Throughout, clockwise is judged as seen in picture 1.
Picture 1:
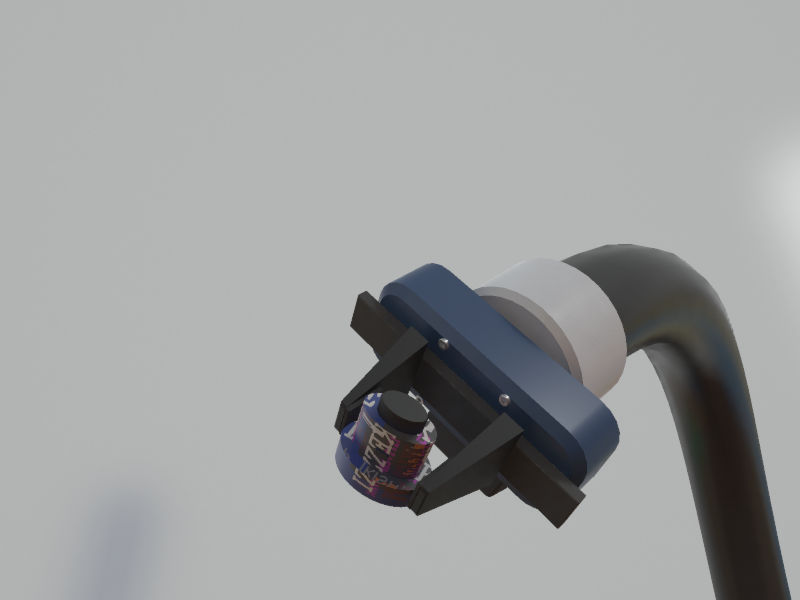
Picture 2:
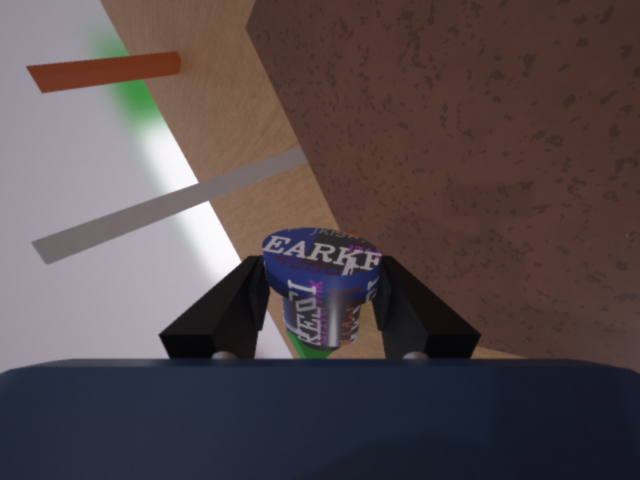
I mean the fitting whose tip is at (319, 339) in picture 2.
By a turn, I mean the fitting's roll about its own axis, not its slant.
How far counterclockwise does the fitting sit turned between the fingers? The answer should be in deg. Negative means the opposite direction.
17
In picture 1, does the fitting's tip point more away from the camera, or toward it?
toward
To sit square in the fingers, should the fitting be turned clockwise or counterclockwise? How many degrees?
17° clockwise
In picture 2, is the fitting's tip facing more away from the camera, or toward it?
away
